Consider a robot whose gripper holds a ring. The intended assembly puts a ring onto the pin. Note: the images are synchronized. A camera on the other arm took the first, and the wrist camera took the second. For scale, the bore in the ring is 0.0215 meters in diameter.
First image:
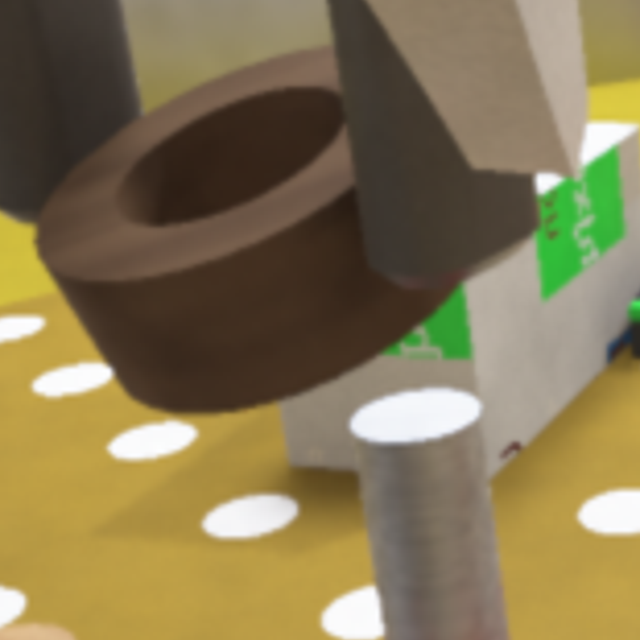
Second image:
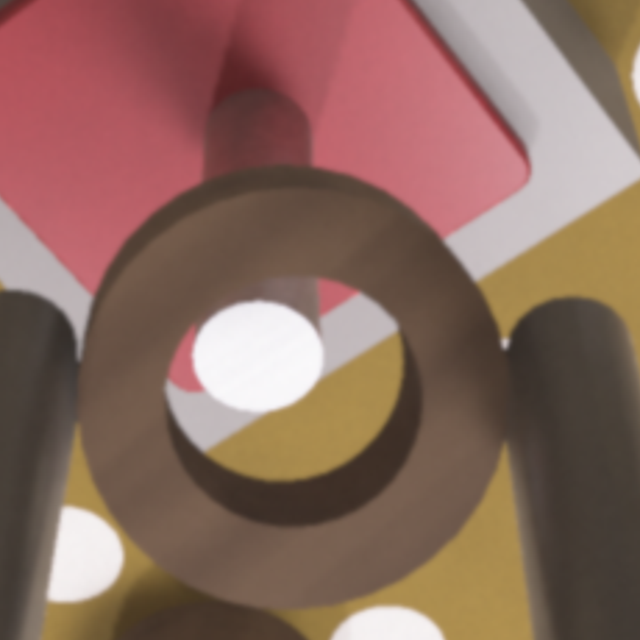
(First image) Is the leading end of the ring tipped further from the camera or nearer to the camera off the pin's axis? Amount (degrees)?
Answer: Further, 12.3 degrees
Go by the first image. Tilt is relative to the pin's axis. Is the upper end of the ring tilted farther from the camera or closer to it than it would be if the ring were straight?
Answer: closer
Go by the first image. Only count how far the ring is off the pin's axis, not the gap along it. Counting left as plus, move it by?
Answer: -9 mm
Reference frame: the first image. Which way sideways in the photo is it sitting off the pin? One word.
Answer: left
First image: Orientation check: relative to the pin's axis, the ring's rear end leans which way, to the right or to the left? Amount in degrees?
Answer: Left, 16.3 degrees
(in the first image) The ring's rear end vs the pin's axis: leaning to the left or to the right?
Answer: Left
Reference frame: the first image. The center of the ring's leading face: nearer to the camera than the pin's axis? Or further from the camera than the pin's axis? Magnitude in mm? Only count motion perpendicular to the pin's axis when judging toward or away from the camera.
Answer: Nearer, 5 mm
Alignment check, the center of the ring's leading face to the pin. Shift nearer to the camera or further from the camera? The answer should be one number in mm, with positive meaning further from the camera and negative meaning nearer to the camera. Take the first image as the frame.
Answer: 5
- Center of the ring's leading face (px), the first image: (303, 284)
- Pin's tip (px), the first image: (415, 415)
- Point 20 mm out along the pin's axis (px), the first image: (388, 220)
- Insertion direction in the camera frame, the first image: [0.07, 0.95, 0.31]
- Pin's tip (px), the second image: (257, 357)
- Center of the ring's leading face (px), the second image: (283, 364)
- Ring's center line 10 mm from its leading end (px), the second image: (290, 390)
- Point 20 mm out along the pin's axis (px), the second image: (257, 476)
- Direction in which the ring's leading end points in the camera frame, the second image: [-0.04, -0.23, 0.97]
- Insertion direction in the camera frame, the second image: [0.01, -0.55, 0.83]
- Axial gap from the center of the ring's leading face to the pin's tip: 17 mm
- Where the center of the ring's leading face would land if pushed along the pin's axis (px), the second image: (281, 270)
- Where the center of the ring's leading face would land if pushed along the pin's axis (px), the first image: (329, 450)
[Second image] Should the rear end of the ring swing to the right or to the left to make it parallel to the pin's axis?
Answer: Left
